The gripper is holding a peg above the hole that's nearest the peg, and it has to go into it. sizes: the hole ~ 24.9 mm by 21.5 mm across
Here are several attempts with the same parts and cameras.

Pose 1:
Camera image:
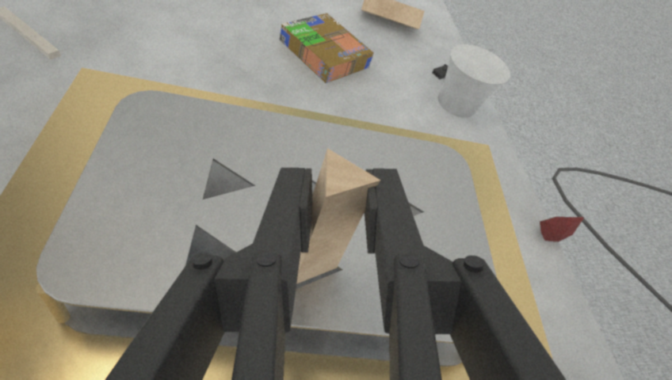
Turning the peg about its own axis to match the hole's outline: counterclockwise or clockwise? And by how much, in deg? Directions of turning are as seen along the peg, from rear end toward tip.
0 deg

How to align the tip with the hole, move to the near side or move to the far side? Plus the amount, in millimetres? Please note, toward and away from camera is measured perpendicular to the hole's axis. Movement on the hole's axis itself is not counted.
0.4 mm to the near side

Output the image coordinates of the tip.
[309, 264]

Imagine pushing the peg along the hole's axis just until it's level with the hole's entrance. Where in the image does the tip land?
[309, 264]

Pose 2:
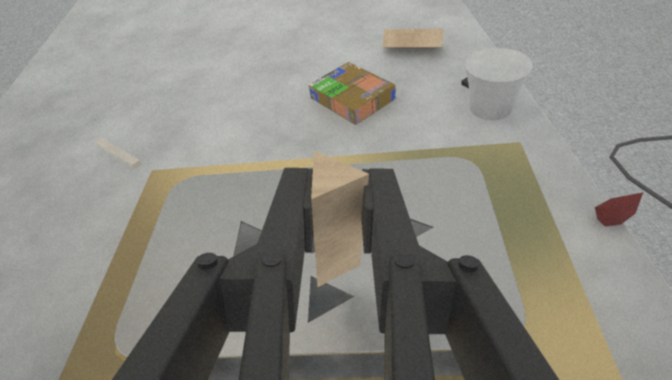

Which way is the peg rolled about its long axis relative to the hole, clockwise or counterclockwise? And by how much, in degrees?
0 deg

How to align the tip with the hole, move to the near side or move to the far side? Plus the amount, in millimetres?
1.9 mm to the far side

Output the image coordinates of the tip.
[332, 265]

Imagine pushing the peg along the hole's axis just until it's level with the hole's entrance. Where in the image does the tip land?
[339, 297]

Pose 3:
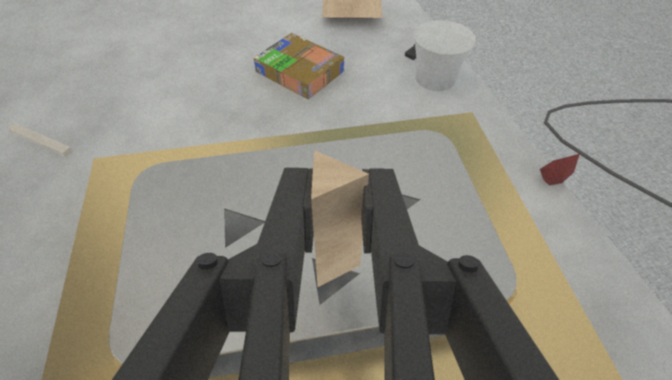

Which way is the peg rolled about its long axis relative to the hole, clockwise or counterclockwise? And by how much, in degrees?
11 deg clockwise

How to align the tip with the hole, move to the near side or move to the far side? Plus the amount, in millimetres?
6.1 mm to the far side

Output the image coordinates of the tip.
[332, 265]

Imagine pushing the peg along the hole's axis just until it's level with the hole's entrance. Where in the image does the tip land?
[332, 290]

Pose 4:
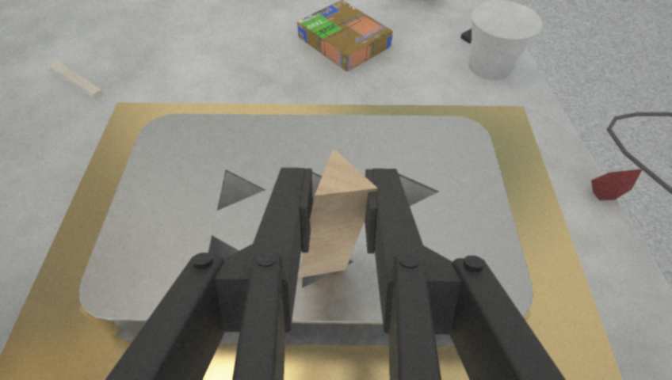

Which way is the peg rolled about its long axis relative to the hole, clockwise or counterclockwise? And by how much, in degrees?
15 deg clockwise

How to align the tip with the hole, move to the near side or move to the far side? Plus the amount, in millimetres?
0.9 mm to the far side

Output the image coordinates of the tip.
[318, 261]

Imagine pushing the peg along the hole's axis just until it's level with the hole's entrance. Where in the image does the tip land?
[319, 263]

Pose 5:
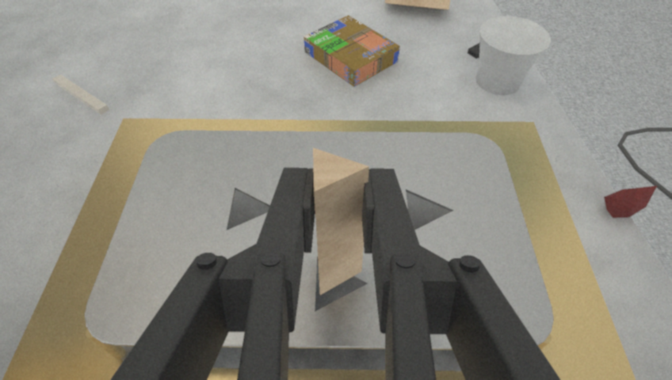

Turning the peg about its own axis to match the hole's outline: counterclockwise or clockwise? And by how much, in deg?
4 deg clockwise

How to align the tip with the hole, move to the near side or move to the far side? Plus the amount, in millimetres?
2.8 mm to the near side

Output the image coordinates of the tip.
[333, 272]

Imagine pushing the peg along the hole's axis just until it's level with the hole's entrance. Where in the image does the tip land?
[333, 276]
